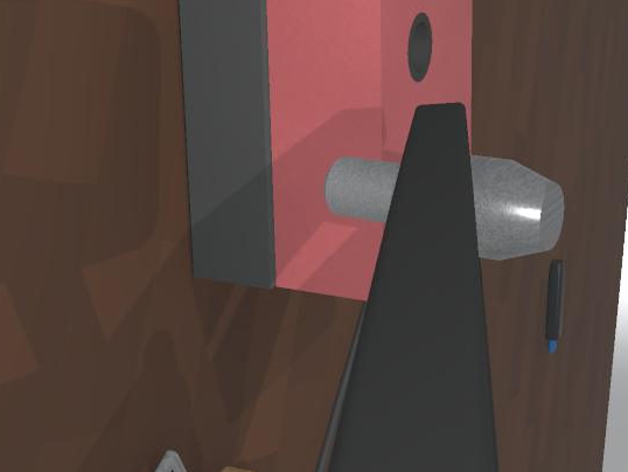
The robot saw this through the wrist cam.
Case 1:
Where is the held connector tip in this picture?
(334,184)
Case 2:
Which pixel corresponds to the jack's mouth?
(420,47)
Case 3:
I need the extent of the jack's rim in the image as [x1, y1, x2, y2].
[411, 21, 428, 72]
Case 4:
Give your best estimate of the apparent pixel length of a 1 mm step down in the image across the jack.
5.2
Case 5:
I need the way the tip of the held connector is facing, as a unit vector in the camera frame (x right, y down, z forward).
[-0.88, -0.07, 0.47]
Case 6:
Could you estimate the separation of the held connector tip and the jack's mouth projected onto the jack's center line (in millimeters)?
1.5 mm
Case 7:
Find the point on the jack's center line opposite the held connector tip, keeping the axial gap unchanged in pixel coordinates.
(427,47)
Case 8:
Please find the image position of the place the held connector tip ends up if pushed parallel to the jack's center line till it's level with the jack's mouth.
(325,183)
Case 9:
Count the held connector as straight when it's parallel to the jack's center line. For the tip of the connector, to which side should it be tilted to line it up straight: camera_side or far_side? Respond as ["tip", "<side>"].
["tip", "camera_side"]
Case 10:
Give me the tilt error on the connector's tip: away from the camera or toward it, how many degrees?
Away from the camera, 9°
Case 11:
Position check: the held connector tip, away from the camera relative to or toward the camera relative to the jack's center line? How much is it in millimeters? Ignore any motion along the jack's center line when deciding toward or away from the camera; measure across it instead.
toward, 36.7 mm
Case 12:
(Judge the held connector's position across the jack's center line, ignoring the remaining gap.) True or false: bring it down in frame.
False
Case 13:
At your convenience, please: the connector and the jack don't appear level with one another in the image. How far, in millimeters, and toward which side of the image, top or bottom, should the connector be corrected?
Toward the top, 24.5 mm
